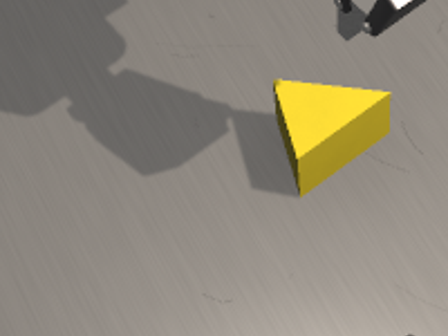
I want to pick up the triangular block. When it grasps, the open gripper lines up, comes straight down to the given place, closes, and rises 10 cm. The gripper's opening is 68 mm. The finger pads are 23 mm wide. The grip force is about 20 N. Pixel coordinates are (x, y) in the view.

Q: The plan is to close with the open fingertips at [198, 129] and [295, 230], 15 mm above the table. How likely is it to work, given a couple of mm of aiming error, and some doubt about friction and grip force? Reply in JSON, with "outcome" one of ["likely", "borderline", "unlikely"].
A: {"outcome": "unlikely"}
